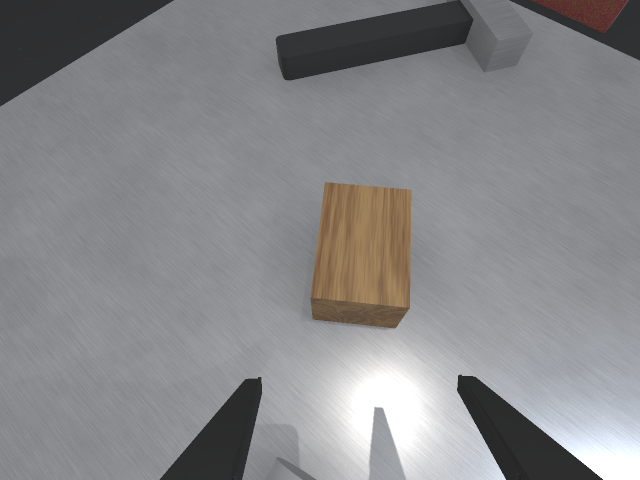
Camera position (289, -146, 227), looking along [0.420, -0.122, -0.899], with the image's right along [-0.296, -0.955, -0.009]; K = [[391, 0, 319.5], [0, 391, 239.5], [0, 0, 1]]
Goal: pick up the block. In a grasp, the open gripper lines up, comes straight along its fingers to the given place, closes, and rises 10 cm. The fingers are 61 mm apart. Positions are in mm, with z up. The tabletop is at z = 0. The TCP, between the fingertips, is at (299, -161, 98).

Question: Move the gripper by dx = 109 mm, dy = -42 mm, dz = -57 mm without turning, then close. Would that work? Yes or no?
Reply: No
